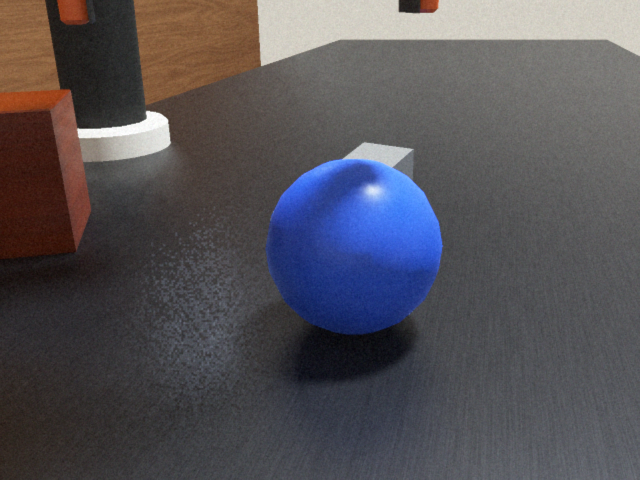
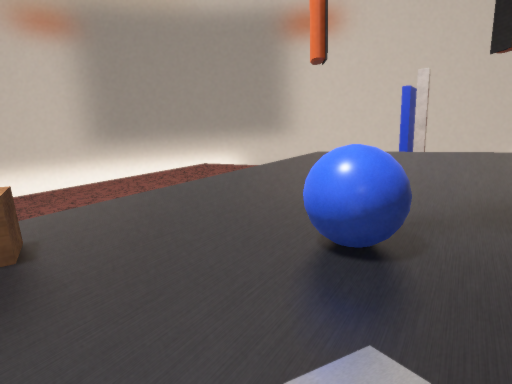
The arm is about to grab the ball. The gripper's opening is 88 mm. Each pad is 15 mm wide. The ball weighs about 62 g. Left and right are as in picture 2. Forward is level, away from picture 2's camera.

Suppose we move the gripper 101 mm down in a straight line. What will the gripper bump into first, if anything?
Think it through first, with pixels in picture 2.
Path of the gripper's tip: (410, 56) to (400, 239)
Height above the table: 102 mm to 1 mm
After 51 mm, a finger hits the ball at (324, 156).
Answer: The ball
